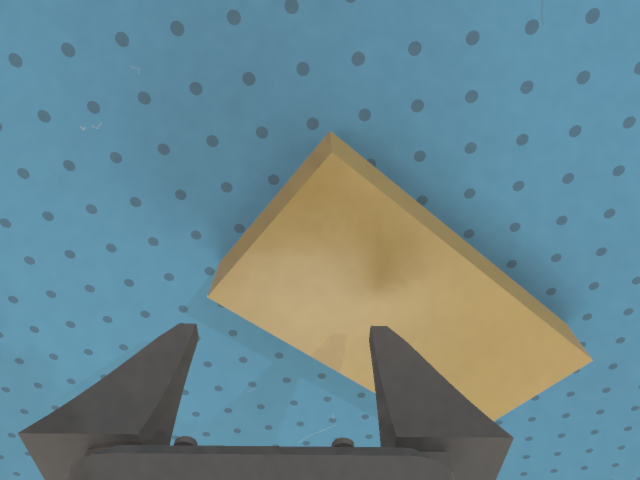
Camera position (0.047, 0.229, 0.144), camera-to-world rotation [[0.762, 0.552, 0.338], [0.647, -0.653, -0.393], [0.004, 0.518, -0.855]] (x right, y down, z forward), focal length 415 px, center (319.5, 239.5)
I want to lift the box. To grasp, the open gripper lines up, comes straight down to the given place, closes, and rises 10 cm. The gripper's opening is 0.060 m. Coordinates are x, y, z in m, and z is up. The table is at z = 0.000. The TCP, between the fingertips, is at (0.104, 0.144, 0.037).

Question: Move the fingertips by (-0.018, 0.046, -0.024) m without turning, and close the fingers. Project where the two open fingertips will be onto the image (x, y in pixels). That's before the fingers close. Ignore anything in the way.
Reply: (241, 176) and (417, 180)

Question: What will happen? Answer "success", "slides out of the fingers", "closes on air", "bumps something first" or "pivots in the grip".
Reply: slides out of the fingers
